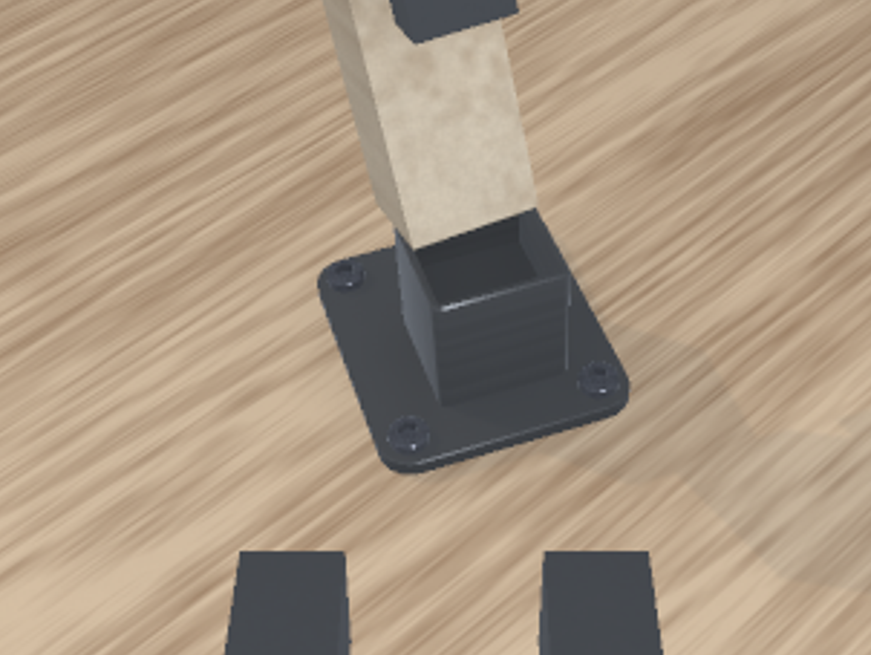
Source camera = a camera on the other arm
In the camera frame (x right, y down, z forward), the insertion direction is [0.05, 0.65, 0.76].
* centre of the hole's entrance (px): (479, 243)
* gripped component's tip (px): (455, 206)
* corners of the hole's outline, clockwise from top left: (399, 218), (517, 186), (562, 270), (438, 304)
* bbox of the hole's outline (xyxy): [399, 186, 562, 304]
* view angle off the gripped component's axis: 66 degrees
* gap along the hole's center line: 17 mm
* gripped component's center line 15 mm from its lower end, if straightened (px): (450, 129)
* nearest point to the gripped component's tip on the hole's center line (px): (475, 166)
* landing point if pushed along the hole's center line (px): (460, 282)
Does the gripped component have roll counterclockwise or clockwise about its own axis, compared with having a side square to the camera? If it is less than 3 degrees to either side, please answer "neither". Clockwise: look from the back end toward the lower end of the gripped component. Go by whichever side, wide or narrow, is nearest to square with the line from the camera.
counterclockwise
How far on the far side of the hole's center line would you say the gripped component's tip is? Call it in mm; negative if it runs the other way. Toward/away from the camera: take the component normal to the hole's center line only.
-9
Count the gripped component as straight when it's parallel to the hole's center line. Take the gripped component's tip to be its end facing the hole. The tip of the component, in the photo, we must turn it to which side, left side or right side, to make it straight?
left
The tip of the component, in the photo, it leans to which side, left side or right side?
right
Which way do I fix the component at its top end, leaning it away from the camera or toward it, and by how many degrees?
Toward the camera, 19°
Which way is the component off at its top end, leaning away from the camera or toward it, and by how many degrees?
Away from the camera, 19°
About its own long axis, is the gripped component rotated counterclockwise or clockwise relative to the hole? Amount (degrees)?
3 degrees counterclockwise
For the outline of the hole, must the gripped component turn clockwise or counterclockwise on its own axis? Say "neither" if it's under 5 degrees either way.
neither
